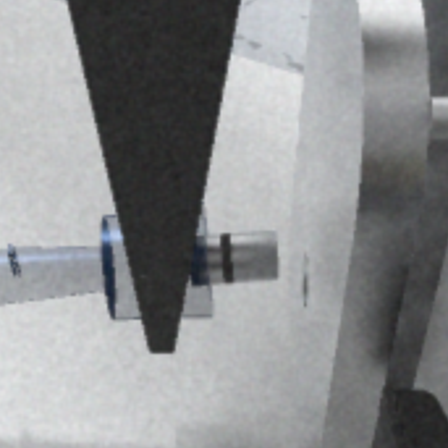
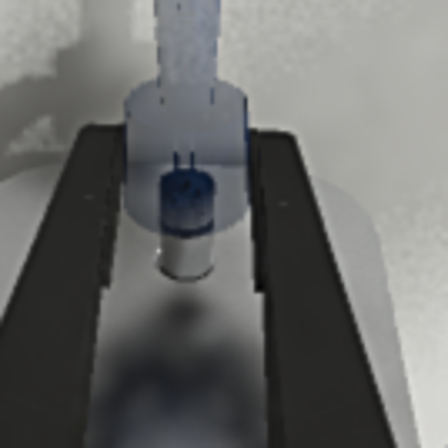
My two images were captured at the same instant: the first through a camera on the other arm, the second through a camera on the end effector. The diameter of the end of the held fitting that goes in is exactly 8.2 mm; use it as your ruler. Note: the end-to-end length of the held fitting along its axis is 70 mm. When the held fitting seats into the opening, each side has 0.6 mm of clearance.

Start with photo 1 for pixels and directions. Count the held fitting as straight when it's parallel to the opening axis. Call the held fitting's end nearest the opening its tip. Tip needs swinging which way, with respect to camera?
Away from the camera.
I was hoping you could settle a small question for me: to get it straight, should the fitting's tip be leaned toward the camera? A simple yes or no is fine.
No
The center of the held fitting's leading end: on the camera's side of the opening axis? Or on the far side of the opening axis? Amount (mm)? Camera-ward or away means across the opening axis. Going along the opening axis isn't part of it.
Camera's side, 4.0 mm
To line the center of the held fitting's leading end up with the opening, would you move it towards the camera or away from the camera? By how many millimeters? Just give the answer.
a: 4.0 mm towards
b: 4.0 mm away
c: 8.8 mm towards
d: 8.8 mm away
b
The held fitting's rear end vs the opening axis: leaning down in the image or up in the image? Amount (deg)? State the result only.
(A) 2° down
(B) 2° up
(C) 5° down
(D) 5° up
C
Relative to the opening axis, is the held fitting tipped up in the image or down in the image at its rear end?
Down
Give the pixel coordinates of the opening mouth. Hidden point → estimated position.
(305, 281)
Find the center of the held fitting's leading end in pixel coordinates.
(277, 255)
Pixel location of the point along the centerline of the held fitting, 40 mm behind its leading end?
(33, 274)
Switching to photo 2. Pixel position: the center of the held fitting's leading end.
(186, 262)
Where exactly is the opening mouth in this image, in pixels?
(185, 260)
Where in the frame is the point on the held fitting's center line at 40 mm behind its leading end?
(187, 19)
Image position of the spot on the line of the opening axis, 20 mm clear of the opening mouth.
(189, 159)
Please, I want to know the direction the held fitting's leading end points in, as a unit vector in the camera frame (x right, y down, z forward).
[-0.02, 0.88, 0.47]
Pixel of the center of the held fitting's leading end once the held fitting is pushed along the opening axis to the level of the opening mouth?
(185, 286)
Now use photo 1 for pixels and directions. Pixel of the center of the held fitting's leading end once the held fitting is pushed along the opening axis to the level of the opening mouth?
(307, 255)
